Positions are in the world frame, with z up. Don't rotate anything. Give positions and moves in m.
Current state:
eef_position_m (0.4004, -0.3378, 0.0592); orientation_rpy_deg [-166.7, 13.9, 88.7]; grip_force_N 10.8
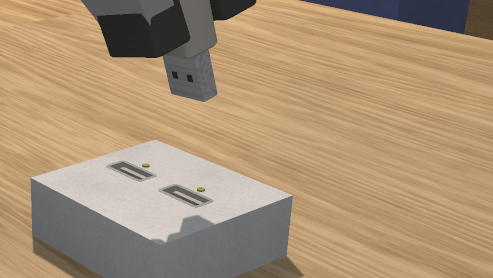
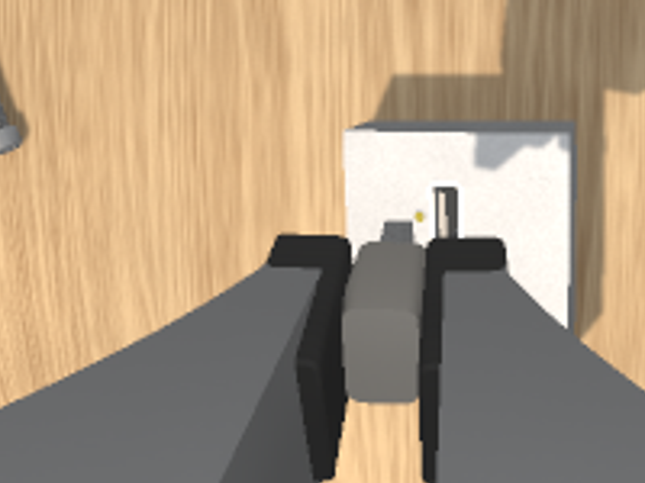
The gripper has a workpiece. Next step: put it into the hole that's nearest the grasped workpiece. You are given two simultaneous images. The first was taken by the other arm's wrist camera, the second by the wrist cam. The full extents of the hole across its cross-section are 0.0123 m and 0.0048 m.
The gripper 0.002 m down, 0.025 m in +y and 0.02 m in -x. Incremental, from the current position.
(-0.0200, 0.0250, -0.0020)
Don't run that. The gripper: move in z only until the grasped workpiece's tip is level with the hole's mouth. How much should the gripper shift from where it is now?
(0.0000, 0.0000, -0.0263)
